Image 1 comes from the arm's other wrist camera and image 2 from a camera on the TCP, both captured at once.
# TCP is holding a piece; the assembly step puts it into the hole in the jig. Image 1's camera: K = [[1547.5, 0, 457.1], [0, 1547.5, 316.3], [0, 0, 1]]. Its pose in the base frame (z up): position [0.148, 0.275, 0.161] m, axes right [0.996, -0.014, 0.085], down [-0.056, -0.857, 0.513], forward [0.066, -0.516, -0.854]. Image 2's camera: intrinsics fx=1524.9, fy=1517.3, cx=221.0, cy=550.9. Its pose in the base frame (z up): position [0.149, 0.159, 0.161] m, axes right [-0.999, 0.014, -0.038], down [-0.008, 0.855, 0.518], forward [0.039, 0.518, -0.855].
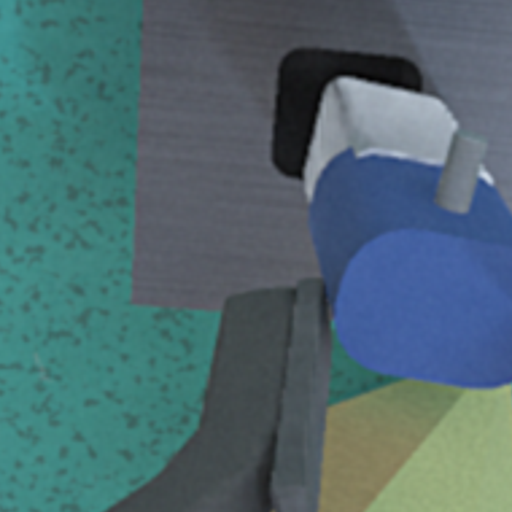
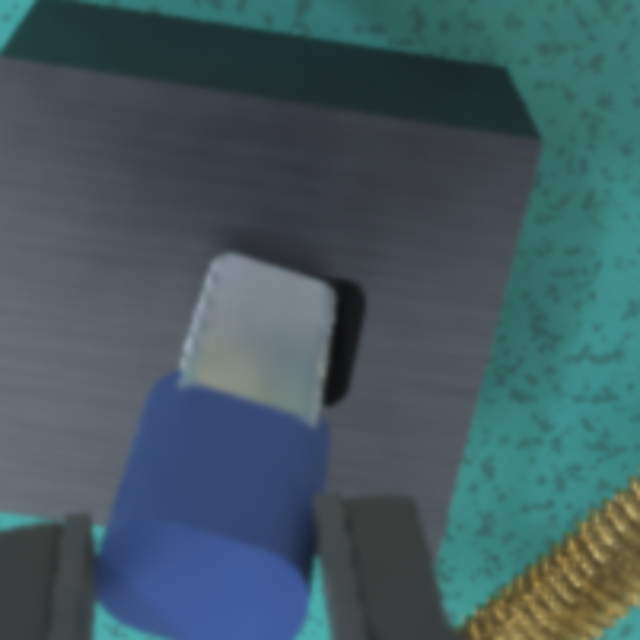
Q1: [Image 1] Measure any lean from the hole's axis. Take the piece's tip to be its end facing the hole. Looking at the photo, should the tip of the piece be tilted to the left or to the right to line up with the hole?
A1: To the right.
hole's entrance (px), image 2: (288, 338)
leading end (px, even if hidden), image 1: (374, 146)
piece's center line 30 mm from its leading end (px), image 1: (425, 260)
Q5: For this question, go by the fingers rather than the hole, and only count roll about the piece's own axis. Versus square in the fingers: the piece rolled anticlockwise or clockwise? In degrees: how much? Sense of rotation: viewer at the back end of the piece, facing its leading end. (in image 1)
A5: clockwise, 20.5°
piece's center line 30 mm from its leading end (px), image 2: (218, 510)
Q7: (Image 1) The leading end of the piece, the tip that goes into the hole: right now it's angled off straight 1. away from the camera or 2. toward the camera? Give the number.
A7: 1
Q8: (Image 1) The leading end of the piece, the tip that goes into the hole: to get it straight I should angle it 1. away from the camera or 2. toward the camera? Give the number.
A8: 2
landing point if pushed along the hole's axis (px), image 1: (374, 141)
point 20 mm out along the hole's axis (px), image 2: (287, 432)
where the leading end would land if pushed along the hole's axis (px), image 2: (261, 314)
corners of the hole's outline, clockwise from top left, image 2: (227, 260), (371, 282), (345, 411), (208, 391)
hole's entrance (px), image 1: (346, 118)
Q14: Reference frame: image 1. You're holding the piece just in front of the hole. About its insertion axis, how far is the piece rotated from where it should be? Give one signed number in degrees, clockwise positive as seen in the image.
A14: +8.5°
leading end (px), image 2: (260, 318)
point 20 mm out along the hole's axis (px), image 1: (351, 216)
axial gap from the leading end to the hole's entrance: 1 mm
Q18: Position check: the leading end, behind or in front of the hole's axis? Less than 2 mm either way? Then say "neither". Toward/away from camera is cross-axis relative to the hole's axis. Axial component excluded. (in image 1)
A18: behind
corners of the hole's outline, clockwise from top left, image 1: (279, 43), (426, 58), (408, 189), (268, 177)
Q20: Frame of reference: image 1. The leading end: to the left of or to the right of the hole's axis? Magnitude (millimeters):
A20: right, 2 mm
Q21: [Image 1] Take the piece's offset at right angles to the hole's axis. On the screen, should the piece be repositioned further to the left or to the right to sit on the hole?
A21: It should be repositioned further to the left.
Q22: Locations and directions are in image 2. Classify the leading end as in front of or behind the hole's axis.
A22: in front
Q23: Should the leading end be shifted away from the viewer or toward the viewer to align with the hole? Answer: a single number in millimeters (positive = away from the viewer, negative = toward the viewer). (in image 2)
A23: 2
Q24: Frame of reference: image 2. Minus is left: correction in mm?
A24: 3 mm
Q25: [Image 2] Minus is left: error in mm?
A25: -3 mm
